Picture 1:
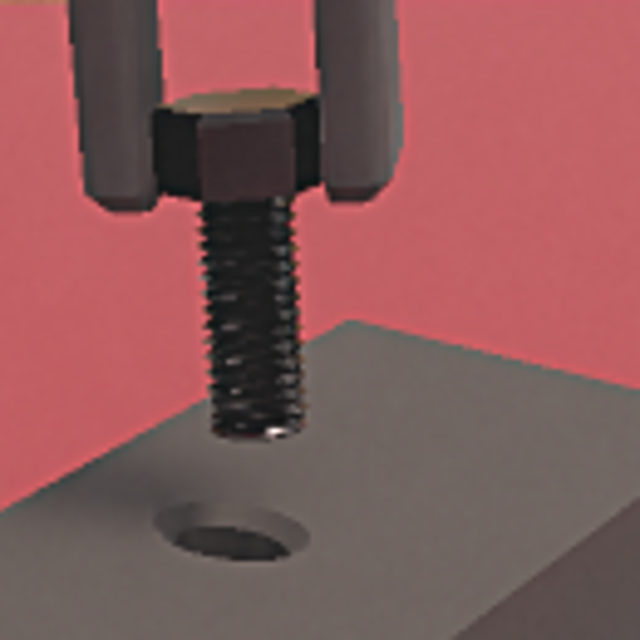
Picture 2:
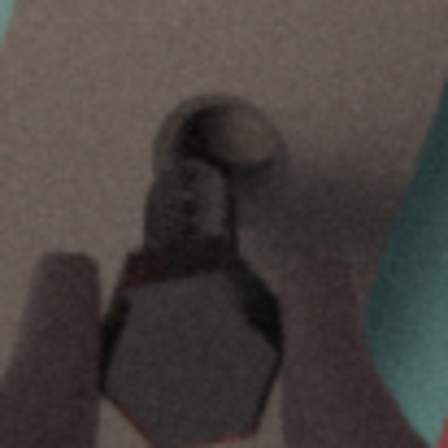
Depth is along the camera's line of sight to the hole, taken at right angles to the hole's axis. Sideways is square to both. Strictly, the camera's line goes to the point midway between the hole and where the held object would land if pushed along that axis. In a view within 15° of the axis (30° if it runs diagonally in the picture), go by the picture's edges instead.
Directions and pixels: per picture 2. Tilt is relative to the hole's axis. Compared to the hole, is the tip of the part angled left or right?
Left.
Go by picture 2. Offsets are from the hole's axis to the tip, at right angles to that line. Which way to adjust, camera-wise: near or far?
Near.
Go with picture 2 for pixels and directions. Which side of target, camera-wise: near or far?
Far.
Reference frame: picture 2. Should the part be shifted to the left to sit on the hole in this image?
No
